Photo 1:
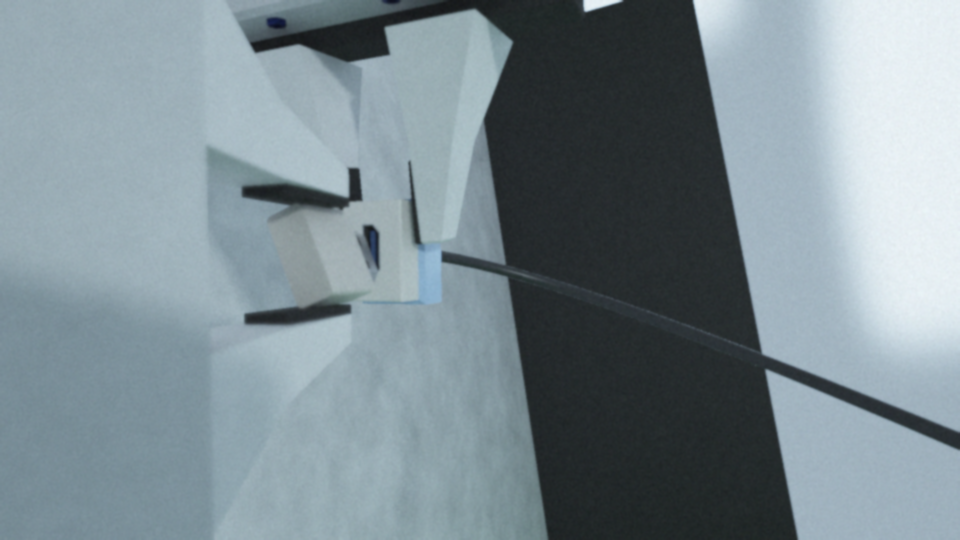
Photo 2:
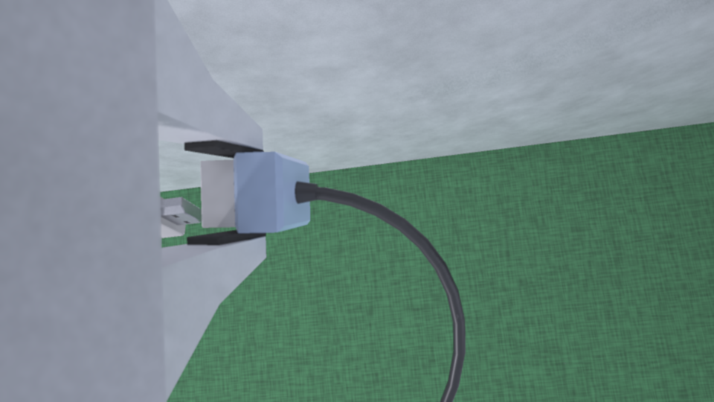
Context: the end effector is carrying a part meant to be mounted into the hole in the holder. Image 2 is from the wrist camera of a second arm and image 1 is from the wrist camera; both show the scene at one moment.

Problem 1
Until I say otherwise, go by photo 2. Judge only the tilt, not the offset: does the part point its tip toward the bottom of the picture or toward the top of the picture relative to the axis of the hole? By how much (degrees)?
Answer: 5.2 degrees up
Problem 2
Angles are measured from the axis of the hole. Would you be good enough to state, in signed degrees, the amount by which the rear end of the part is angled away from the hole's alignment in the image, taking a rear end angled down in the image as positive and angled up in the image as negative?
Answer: +5.2°
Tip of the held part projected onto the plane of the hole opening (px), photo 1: [387, 257]
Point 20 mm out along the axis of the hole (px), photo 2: [165, 196]
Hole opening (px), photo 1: [371, 251]
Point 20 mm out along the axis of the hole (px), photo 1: [326, 249]
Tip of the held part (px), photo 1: [364, 257]
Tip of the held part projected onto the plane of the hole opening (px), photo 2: [227, 210]
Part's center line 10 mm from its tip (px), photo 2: [166, 214]
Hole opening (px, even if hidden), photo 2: [224, 194]
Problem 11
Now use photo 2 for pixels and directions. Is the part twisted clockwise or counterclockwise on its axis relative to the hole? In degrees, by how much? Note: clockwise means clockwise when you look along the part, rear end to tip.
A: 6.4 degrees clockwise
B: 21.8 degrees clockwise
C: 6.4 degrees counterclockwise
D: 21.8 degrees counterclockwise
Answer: D
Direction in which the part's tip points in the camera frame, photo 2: [0.98, -0.12, -0.14]
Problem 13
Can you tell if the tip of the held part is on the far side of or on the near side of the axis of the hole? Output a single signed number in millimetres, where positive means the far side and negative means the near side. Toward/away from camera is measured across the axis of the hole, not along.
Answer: 1.9
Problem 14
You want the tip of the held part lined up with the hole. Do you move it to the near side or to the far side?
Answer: Near side
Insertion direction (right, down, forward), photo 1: [0.35, -0.01, 0.94]
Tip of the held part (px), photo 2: [194, 211]
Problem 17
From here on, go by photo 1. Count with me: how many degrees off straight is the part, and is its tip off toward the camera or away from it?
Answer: 5.2 degrees, away from the camera.
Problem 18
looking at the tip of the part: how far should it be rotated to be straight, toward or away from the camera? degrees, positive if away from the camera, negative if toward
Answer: -5.2°
